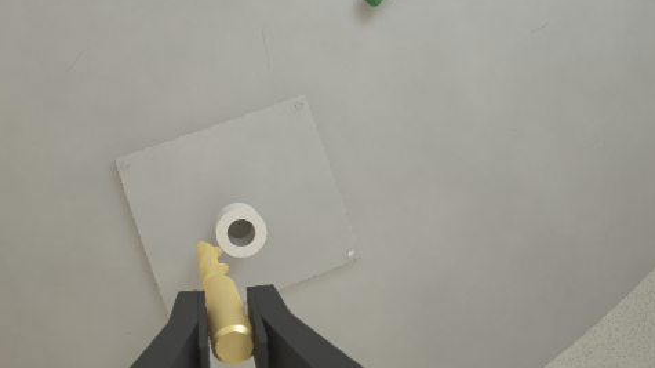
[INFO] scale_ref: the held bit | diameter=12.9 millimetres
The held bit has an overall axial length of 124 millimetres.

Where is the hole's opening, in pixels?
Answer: (241,233)

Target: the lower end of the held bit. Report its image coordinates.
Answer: (208,249)

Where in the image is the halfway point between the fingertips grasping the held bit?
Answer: (227,311)

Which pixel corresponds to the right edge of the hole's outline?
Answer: (255,232)

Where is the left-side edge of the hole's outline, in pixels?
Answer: (227,233)

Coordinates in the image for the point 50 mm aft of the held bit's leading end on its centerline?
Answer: (215,276)

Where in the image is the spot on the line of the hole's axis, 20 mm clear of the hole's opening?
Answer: (243,238)

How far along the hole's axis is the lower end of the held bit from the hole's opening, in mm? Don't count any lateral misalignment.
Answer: Can't tell exactly when looking along the axis: about 0 to 15 mm. A side view would help.

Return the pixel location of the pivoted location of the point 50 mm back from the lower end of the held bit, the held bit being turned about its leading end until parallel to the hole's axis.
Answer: (206,268)

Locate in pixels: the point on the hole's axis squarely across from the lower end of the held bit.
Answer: (241,233)

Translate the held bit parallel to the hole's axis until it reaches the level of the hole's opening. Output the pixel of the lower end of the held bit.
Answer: (208,248)

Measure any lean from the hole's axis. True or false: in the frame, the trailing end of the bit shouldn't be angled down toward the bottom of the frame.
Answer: True

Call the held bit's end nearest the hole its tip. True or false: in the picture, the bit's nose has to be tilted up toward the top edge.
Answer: False

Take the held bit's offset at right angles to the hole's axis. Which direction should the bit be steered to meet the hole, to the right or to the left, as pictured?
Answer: It should be steered to the right.

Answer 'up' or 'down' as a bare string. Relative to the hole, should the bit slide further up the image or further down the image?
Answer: up

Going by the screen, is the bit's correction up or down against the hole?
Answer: The correction is up on the screen.

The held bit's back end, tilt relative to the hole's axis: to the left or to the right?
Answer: right

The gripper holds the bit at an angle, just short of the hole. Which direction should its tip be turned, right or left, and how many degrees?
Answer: Right, 4 degrees
